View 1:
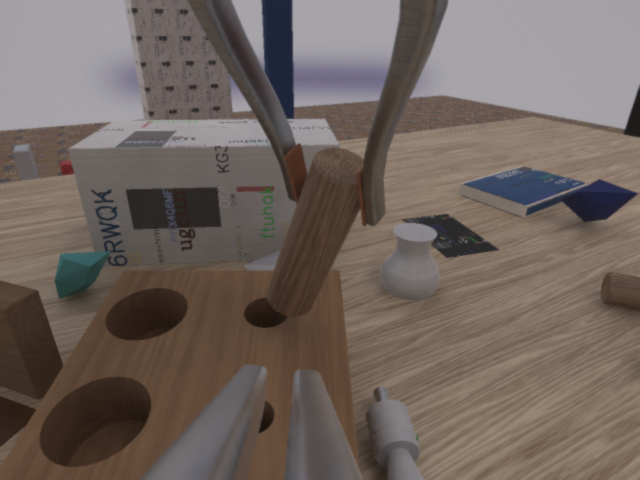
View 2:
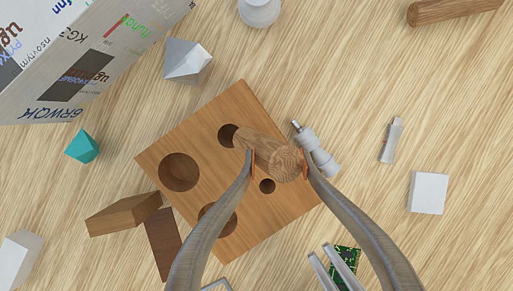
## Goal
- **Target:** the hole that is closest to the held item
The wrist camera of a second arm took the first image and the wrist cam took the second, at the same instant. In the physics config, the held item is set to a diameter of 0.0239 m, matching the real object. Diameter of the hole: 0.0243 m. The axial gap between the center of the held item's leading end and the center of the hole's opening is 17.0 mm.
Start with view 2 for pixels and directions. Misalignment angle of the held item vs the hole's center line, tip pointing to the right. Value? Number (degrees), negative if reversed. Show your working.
Tip at (245, 139)
50 mm back along its center line: (266, 152)
If it were straight, that would be at (241, 152)
The difference has a component of 24.8 px to the right
At about 1.41 px/mm, that's 24.8 / 1.41 = 17.6 mm
Its tail end leans asin(17.6 / 50) = 21° that way, so its tip points to the left
So: -21
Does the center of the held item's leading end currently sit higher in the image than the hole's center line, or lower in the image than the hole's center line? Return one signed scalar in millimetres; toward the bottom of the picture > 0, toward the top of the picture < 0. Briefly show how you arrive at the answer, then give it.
Tip at (245, 139), hole at (229, 136)
Gap along the axis ≈ 17.0 mm
Pushed straight in, it lands at (245, 135)
Its miss has a component of 0.3 px toward the top of the picture
Scale that way ≈ 1.02 px/mm
Offset = 0.3 / 1.02 = 0.3 mm
So: -0.3
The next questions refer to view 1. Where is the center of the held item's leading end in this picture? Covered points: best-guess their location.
(289, 297)
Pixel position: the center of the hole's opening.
(266, 311)
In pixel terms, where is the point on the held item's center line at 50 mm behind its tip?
(319, 227)
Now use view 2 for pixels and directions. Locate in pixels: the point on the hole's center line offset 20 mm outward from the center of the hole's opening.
(227, 140)
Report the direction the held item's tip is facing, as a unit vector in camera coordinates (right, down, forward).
[-0.37, -0.18, 0.91]
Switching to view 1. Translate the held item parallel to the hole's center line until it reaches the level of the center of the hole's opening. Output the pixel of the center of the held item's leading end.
(290, 323)
